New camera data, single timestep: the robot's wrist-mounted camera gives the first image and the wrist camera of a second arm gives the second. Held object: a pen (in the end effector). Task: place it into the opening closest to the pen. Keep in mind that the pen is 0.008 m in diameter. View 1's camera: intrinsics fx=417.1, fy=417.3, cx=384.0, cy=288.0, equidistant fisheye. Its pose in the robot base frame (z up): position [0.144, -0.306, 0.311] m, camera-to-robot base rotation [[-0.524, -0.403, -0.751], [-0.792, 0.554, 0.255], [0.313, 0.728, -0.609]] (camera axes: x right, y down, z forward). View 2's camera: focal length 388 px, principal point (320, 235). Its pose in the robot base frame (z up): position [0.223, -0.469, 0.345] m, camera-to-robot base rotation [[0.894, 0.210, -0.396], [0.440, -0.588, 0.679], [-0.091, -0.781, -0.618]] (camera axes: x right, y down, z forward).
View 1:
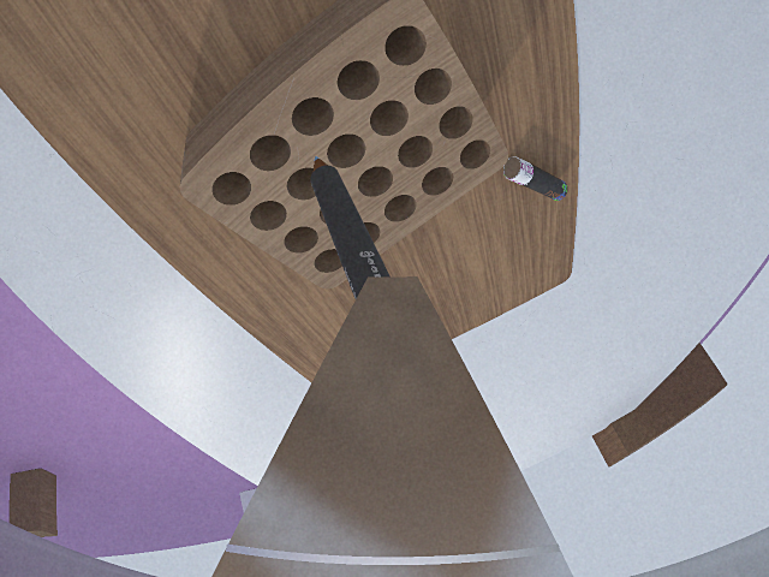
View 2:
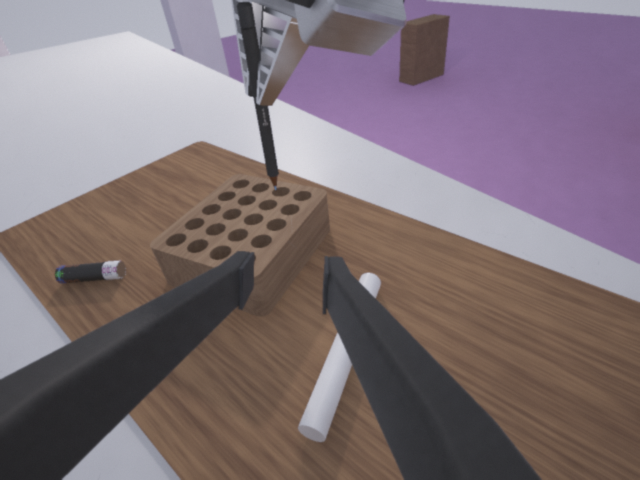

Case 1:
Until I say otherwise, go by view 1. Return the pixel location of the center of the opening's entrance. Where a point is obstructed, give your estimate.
(312, 116)
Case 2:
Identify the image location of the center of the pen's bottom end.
(316, 157)
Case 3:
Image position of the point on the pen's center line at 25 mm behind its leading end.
(335, 202)
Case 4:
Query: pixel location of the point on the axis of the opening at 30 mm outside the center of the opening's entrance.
(331, 158)
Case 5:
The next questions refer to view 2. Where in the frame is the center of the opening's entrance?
(276, 224)
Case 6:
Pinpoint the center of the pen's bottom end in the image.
(275, 189)
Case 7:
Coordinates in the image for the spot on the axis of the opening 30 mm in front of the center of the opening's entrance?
(269, 189)
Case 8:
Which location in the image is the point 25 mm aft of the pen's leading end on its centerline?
(270, 158)
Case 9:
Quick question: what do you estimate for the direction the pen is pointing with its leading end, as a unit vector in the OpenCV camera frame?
[0.06, 0.74, 0.66]
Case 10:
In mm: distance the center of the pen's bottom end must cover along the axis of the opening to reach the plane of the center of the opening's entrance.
29 mm
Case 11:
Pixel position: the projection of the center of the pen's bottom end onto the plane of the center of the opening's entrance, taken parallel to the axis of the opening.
(282, 222)
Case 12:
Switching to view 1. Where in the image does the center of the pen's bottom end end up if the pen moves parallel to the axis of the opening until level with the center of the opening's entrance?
(300, 117)
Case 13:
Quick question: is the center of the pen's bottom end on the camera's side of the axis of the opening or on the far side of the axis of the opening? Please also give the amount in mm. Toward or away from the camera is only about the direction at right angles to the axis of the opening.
2 mm to the camera's side
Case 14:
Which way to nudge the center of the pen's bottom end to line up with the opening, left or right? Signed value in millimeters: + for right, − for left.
4
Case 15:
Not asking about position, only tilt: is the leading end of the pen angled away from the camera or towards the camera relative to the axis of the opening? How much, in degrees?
3.5° away
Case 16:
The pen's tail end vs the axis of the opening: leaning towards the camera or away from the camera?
Towards
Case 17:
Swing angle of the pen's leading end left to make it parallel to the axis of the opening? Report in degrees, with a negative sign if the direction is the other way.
-1.2
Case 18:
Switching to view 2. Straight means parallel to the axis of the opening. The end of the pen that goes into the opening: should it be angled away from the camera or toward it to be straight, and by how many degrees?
Toward the camera, 3.6°
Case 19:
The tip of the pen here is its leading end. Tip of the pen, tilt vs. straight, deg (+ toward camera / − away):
-3.6°
